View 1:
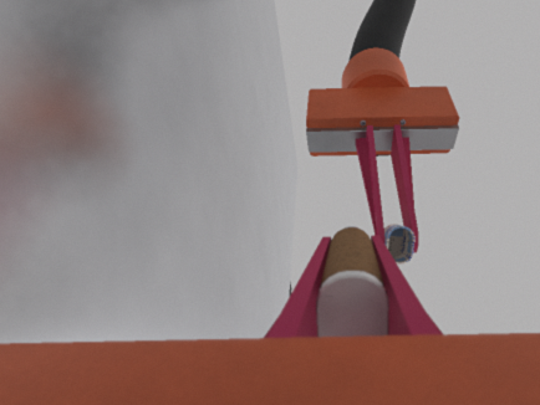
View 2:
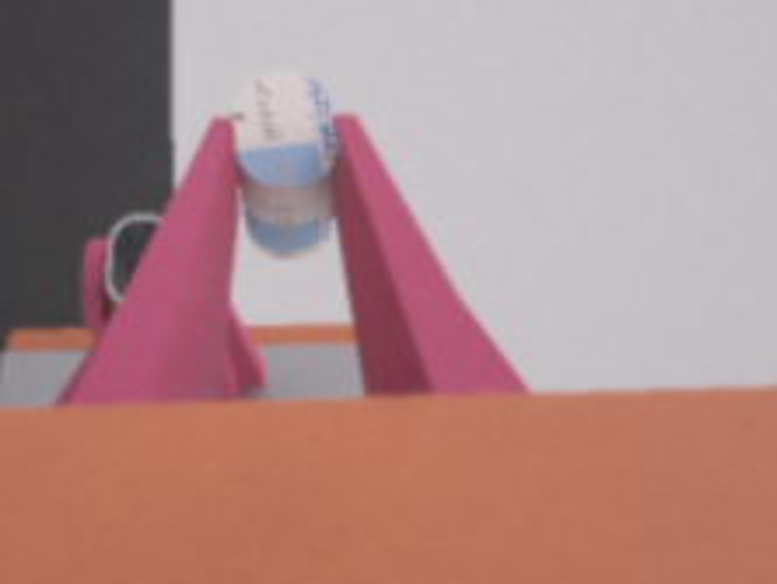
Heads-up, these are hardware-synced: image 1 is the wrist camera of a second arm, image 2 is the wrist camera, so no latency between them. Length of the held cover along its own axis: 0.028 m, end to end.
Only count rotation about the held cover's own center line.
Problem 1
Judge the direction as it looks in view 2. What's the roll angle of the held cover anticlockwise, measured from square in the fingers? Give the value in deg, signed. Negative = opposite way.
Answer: 6
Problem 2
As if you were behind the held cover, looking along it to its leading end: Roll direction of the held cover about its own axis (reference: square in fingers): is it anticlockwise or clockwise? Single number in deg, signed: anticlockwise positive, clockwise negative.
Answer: 6
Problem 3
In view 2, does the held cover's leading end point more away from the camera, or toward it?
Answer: away
